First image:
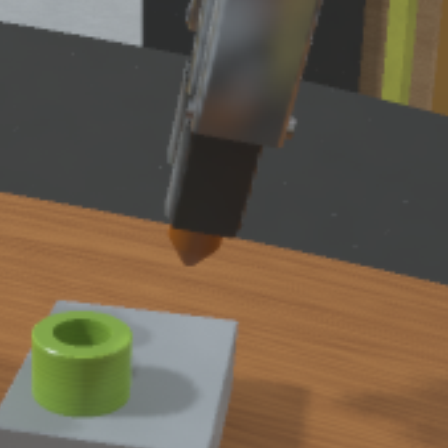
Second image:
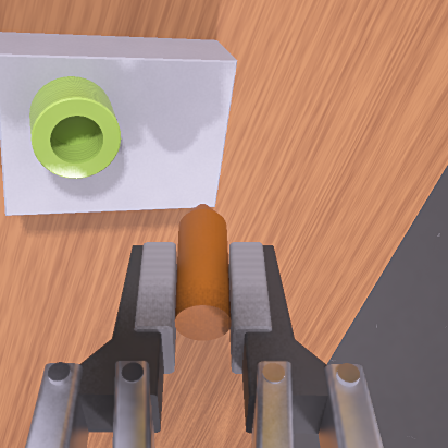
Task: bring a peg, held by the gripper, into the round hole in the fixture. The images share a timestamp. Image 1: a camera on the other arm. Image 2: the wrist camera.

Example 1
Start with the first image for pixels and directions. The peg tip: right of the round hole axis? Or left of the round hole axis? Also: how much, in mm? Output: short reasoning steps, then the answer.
Tip at (188, 262), round hole at (82, 332)
Gap along the axis ≈ 4.9 mm
Pushed straight in, it lands at (187, 278)
Its miss has a component of 103.0 px right
Scale that way ≈ 4.02 px/mm
Offset = 103.0 / 4.02 = 25.6 mm
Final answer: right, 25.6 mm
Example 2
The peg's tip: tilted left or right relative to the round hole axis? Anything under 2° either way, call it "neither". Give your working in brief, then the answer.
Tip at (188, 262)
10 mm back along its center line: (196, 232)
If it were straight, that would be at (190, 226)
The difference has a component of 5.3 px right
At about 3.92 px/mm, that's 5.3 / 3.92 = 1.4 mm
Its back end leans asin(1.4 / 10) = 8° that way, so its tip points left
Final answer: left
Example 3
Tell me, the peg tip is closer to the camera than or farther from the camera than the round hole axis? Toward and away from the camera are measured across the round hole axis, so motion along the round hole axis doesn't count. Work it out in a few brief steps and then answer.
The first image: tip at (188, 262), round hole at (82, 332)
The second image: tip at (202, 208), round hole at (77, 140)
Let g be the gap along the axis, d the offset away from the first image's camera, and s the offset to the right in the first image
s ≈ 25.6 mm
In the first image it looks 19.0 mm out along the axis: 0.89 g + 0.46 d - 0.02 s = 19.0
In the second image it looks 31.8 mm across the axis (right is positive): 1.0 d - 0.05 s = 31.8
Solving: g = 4.8 mm, d = 33.1 mm
Final answer: farther
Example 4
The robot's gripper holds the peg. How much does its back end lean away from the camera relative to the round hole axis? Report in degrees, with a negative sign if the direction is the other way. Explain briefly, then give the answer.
Tip at (188, 262)
10 mm back along its center line: (196, 232)
If it were straight, that would be at (190, 226)
The difference has a component of 4.0 px closer to the camera
At about 1.5 px/mm, that's 4.0 / 1.5 = 2.7 mm
Its back end leans asin(2.7 / 10) = 16° that way, so its tip points farther from the camera
Final answer: -16
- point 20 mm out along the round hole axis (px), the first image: (83, 255)
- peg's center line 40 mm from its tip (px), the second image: (202, 315)
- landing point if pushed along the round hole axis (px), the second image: (198, 200)
